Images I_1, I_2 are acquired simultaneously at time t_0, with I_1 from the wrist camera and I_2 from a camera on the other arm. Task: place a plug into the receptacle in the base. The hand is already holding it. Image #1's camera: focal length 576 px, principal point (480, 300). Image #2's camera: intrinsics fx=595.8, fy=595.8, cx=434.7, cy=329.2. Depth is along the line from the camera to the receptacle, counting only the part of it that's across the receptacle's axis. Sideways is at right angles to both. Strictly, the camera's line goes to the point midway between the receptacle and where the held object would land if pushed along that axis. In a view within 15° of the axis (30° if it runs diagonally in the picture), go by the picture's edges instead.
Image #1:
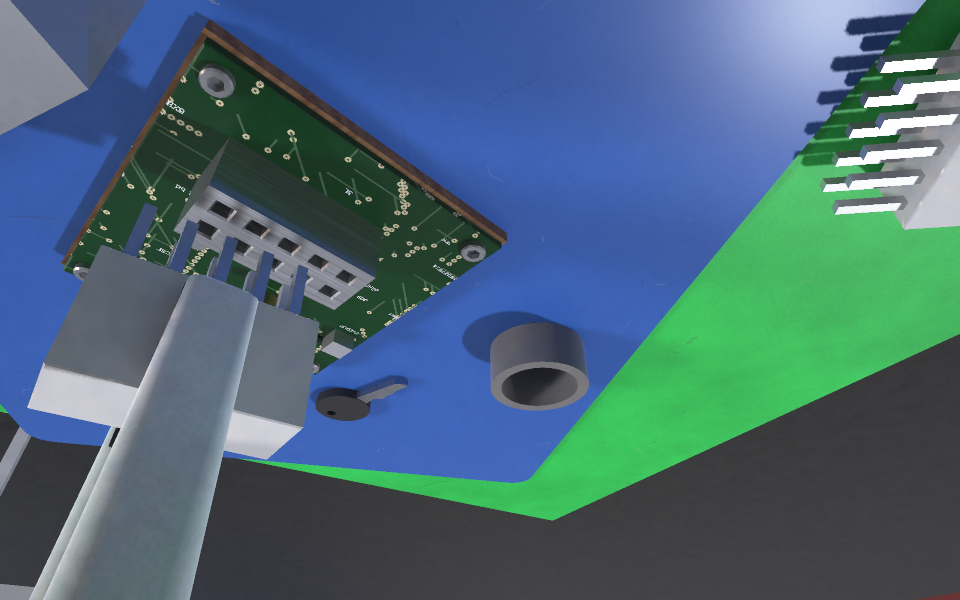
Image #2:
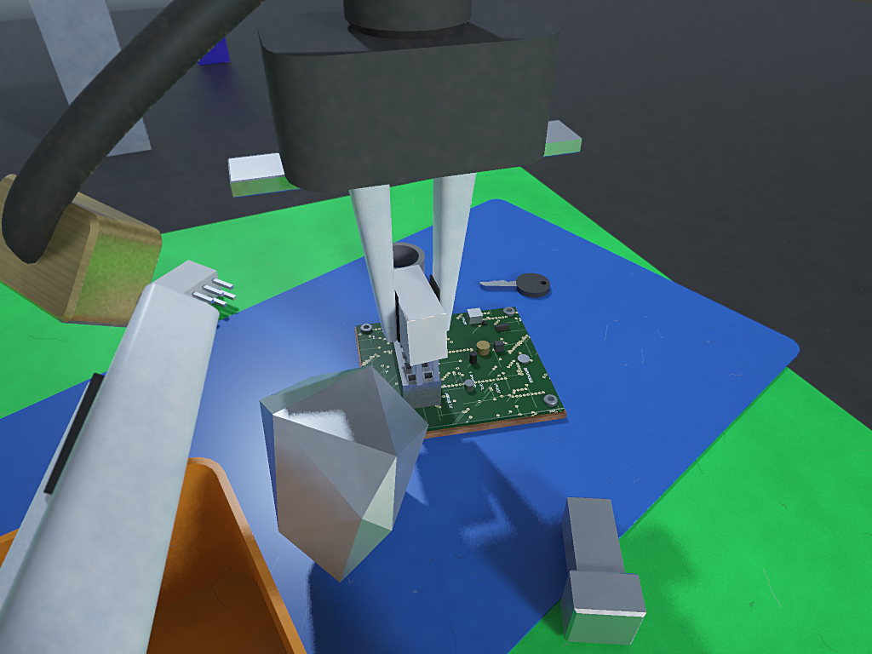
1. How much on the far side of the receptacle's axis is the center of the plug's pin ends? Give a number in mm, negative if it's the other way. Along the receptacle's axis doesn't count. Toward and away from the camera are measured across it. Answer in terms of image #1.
-3.4
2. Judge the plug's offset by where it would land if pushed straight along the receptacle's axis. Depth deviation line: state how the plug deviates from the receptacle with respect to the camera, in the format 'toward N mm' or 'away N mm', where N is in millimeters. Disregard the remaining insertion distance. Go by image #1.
toward 3.4 mm
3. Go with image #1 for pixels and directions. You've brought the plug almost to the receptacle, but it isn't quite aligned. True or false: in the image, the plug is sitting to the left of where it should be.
True
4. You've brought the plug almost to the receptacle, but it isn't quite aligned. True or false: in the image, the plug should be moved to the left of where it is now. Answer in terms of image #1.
False
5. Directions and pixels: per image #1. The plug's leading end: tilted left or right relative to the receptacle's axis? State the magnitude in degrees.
left, 2 degrees
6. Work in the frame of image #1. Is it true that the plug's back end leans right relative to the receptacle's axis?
yes
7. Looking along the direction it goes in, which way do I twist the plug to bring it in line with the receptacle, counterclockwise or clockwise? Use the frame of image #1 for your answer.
Twist it 6° clockwise.
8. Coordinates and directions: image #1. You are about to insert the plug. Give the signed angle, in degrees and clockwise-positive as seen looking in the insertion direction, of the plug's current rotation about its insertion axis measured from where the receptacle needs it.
-6°
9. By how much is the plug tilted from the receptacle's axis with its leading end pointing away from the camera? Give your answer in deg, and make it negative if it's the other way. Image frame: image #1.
1
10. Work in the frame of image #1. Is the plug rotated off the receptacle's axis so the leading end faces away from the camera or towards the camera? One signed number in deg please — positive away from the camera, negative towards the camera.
1
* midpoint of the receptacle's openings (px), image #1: (279, 255)
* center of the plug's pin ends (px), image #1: (224, 251)
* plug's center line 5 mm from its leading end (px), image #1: (218, 268)
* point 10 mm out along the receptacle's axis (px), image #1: (269, 288)
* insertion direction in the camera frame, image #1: [0.00, -0.79, 0.62]
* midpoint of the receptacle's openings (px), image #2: (414, 353)
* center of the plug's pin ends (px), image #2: (418, 360)
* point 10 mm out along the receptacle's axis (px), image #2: (414, 338)
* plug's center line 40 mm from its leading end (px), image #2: (413, 291)
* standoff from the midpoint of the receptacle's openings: 6.5 mm
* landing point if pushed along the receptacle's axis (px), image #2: (418, 369)
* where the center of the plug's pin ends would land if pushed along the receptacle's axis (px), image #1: (232, 230)
